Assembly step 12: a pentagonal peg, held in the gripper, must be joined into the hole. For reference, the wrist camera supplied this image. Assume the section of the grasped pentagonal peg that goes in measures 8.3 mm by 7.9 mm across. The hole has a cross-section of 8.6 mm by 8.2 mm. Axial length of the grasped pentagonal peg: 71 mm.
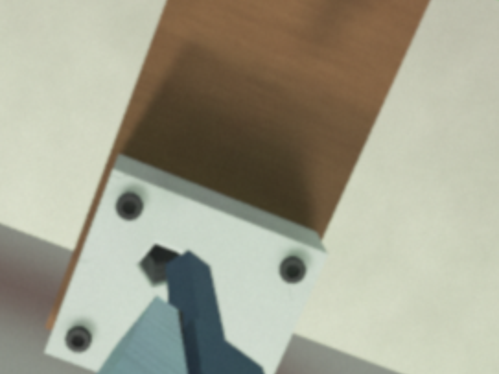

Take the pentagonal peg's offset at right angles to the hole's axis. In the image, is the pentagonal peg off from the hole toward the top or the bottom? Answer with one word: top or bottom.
top

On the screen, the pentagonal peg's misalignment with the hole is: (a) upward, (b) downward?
(a) upward

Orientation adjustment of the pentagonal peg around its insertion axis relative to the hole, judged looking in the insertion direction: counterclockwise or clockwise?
counterclockwise

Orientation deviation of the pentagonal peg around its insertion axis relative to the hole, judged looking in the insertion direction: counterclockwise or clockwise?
clockwise

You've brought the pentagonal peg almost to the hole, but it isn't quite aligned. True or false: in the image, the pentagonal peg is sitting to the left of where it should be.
False

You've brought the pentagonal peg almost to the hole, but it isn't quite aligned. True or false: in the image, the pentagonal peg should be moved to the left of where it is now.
True

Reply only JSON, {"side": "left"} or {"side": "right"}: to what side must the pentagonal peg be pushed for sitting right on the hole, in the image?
{"side": "left"}

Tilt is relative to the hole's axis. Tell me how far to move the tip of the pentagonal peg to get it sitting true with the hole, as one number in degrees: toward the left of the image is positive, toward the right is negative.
-2°
